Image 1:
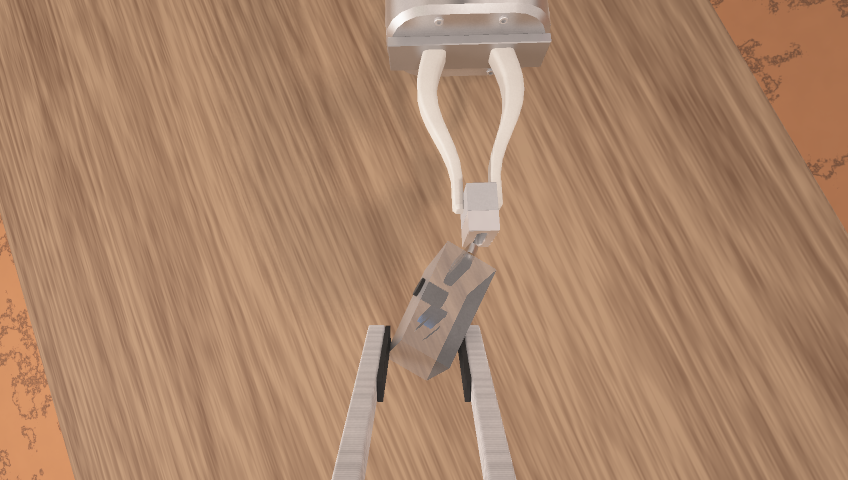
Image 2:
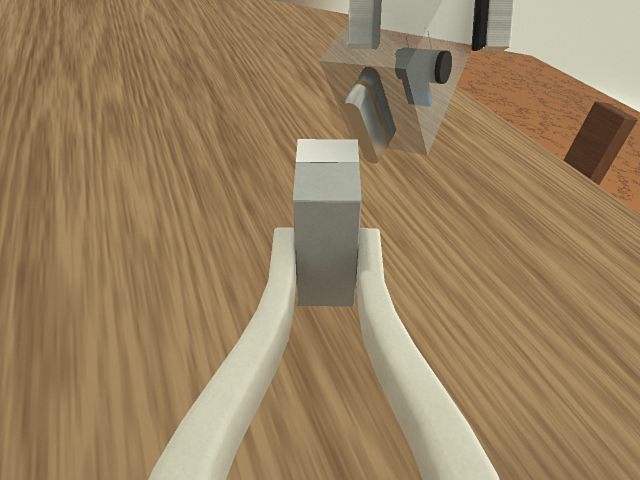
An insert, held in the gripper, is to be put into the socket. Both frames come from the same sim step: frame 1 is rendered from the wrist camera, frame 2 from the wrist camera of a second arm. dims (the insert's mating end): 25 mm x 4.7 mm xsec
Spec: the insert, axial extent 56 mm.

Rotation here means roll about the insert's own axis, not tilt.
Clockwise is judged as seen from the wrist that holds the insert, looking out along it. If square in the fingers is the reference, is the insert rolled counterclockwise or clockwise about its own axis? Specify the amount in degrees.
20° clockwise
